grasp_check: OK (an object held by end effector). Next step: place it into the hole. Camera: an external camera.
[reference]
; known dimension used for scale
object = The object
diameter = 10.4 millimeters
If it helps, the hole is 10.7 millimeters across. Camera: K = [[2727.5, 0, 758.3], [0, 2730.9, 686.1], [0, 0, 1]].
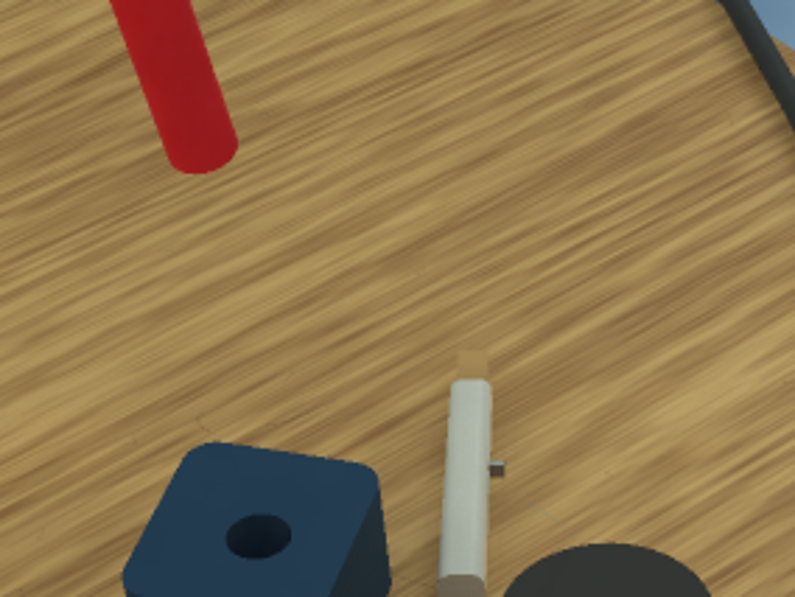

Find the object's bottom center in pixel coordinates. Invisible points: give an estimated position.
[203, 149]
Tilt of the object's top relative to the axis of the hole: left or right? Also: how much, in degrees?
8° left
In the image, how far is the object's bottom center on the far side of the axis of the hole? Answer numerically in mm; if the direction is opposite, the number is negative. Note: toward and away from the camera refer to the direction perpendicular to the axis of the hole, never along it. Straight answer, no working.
7.2
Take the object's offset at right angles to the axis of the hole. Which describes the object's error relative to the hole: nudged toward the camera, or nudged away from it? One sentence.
It's nudged away from the camera.
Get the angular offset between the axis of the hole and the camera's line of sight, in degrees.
47
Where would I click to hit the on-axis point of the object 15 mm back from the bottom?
[174, 70]
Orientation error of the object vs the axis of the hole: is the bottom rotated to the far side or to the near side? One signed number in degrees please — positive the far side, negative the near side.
6
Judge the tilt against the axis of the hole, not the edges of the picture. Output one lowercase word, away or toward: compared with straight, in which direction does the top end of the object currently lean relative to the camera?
toward
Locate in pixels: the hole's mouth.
[258, 536]
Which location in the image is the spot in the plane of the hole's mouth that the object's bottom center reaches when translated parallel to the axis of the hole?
[263, 505]
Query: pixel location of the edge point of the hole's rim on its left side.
[225, 541]
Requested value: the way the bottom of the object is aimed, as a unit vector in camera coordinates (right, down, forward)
[0.10, 0.58, 0.81]
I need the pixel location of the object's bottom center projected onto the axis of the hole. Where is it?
[197, 179]
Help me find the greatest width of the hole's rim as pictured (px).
67
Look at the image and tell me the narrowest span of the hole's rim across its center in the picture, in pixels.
44
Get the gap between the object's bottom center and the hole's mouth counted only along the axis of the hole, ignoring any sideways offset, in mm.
70.2
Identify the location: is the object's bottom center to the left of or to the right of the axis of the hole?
Right
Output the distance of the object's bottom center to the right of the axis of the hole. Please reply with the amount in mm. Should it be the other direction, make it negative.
1.6
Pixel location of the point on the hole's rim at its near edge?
[262, 558]
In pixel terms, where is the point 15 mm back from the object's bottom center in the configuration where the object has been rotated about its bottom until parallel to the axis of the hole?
[188, 60]
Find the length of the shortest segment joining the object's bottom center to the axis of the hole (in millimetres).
7.4
